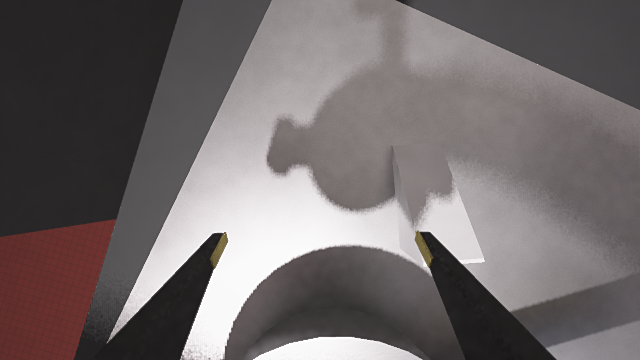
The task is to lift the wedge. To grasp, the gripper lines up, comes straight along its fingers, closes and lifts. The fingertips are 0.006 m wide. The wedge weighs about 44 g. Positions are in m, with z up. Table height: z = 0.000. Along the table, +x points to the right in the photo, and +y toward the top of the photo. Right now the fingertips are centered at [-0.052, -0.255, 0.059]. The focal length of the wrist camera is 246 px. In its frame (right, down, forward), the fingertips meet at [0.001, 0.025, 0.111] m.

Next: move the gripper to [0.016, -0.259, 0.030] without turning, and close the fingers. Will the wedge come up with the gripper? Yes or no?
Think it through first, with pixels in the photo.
Open fingertips: [366, 234] and [516, 233]
Their height above the table: 0.030 m
Way in: clear.
The fingers overlap it by 0.009 m from their tips.
Width at the pads: 0.032 m
Once gripped, the pads press on it head-on.
Weight: about 44 g
Center of mass: [428, 211]
The pads can hold that.
Answer: Yes

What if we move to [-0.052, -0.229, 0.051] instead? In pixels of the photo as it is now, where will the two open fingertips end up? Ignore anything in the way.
[233, 180] and [408, 179]

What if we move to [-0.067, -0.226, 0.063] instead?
[190, 172] and [383, 170]

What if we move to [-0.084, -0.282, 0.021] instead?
[196, 269] and [337, 268]

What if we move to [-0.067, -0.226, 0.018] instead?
[227, 177] and [364, 176]

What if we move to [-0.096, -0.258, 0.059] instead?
[129, 244] and [316, 242]

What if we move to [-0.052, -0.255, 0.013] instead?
[254, 222] and [387, 221]

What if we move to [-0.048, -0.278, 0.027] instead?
[253, 265] and [400, 264]

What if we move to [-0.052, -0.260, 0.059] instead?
[227, 248] and [415, 247]
